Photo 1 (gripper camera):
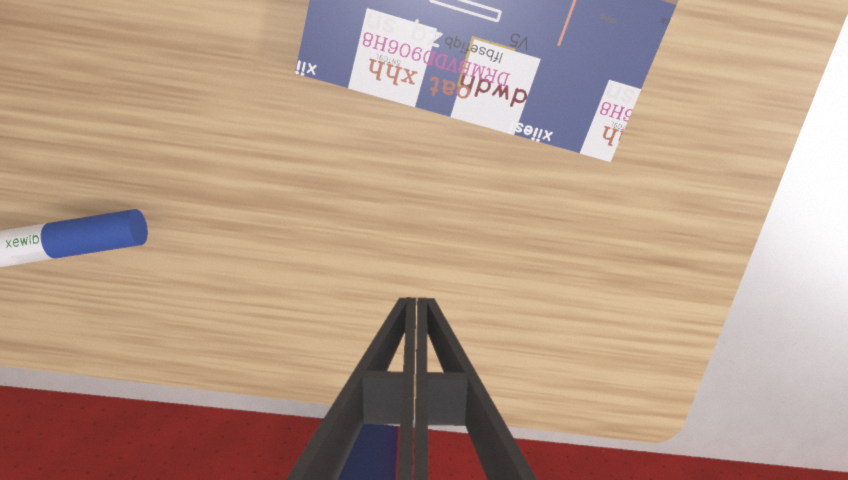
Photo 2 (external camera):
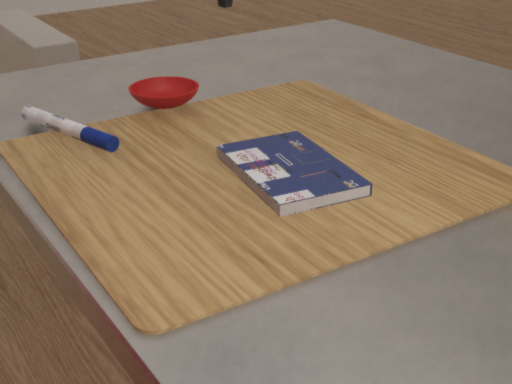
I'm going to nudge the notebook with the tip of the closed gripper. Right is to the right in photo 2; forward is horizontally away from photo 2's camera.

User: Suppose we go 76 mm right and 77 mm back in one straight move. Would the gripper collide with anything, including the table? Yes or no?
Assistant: No
